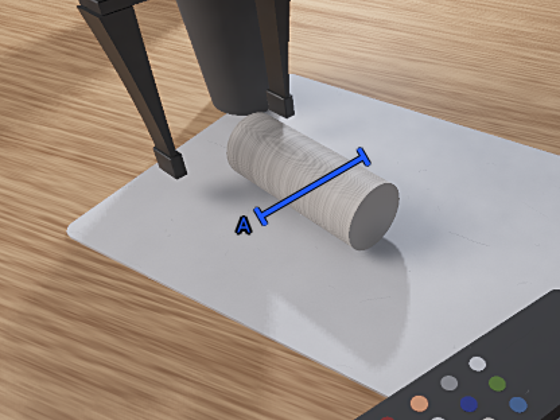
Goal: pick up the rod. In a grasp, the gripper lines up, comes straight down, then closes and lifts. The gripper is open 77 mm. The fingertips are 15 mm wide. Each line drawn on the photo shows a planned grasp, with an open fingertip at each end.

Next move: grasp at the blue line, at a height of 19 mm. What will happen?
It's held firmly, and lifts cleanly.
